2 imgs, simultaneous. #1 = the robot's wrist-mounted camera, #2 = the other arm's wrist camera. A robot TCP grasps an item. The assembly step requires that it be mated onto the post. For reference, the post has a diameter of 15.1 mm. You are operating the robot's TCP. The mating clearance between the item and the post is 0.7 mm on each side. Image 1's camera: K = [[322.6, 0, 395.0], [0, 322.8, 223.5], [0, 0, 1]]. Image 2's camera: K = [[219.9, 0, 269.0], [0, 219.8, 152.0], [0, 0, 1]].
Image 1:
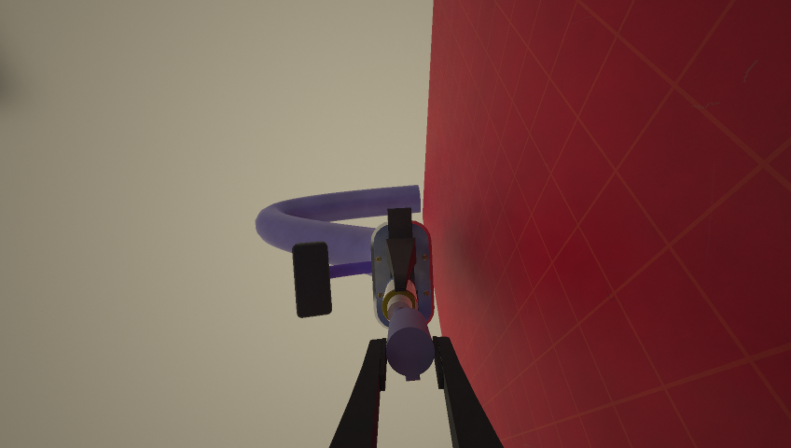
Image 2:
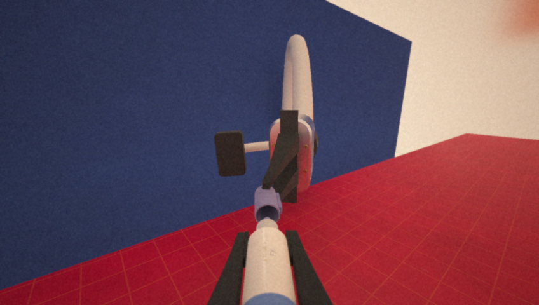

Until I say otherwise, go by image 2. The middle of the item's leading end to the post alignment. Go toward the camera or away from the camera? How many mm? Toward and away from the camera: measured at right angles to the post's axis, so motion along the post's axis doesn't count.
4 mm toward

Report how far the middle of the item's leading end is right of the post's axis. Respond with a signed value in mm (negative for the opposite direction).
0
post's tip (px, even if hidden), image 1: (399,318)
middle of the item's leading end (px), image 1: (407,326)
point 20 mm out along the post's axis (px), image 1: (398,331)
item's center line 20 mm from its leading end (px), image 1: (409,339)
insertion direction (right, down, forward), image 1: [0.03, 0.00, 1.00]
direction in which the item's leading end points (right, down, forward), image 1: [0.01, 0.04, 1.00]
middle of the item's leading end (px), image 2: (267,215)
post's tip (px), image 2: (266,219)
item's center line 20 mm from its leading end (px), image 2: (266,202)
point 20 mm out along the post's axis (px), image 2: (266,204)
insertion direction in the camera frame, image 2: [0.03, 0.27, -0.96]
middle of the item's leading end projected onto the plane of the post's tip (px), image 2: (267,225)
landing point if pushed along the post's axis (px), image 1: (407,319)

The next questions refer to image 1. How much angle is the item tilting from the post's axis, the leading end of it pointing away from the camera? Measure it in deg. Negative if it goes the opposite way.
3
